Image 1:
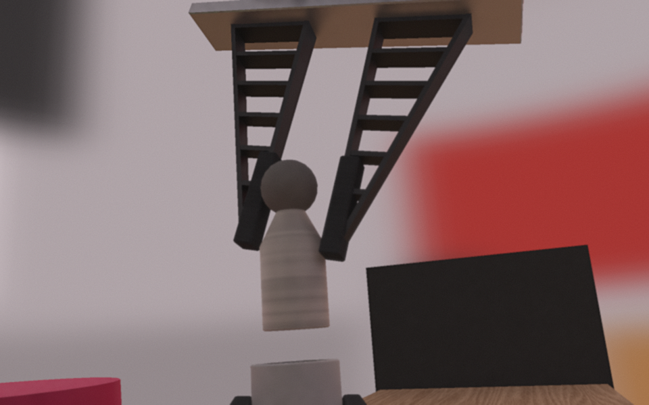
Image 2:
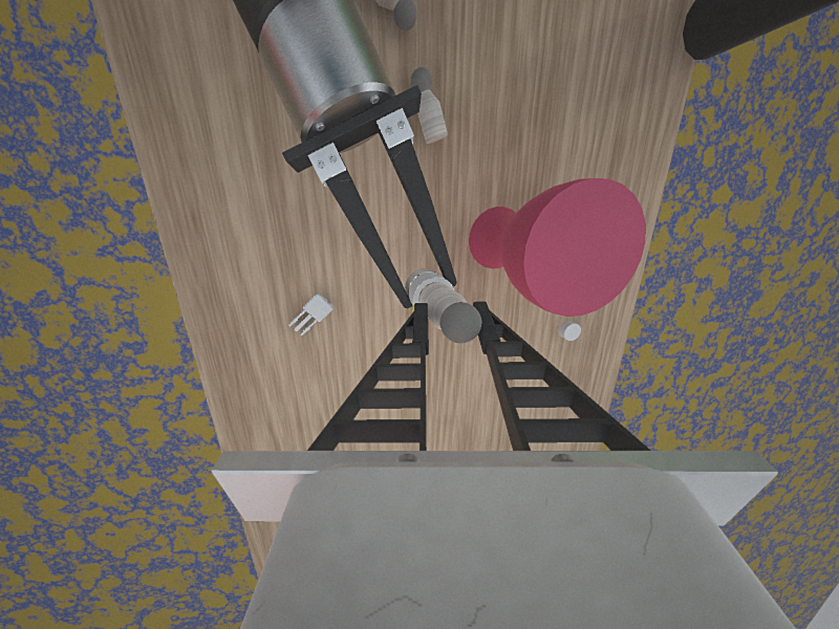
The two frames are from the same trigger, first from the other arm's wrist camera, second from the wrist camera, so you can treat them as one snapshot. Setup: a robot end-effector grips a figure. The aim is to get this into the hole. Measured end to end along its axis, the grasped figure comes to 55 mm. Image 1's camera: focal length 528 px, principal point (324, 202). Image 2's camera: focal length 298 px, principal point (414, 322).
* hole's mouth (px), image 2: (434, 298)
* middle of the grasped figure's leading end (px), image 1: (296, 329)
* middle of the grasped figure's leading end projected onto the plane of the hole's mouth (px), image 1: (298, 361)
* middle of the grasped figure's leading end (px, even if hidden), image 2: (436, 299)
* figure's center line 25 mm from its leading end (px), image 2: (447, 310)
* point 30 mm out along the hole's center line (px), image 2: (449, 313)
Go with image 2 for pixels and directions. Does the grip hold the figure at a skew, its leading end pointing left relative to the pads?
yes
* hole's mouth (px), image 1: (295, 361)
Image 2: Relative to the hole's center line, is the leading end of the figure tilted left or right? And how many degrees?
right, 1°
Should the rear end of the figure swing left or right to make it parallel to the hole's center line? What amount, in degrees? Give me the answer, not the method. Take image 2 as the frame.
right, 1°
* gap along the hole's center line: 9.7 mm
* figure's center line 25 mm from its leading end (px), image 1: (292, 249)
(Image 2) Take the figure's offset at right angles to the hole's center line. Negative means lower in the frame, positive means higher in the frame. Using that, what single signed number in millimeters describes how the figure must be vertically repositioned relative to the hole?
-2.2 mm
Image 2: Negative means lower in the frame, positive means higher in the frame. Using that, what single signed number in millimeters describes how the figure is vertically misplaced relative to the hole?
+2.2 mm
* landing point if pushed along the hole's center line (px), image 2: (431, 295)
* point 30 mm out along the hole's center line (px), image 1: (290, 265)
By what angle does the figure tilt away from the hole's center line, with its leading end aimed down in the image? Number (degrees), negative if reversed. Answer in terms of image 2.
3
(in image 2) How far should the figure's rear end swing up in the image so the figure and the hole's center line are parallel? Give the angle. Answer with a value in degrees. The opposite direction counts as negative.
-3
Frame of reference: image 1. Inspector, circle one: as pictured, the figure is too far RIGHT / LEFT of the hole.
Right
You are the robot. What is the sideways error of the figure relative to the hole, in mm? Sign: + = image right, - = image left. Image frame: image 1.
+0.9 mm
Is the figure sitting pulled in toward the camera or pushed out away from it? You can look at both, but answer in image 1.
Pulled in toward the camera, 2.8 mm.
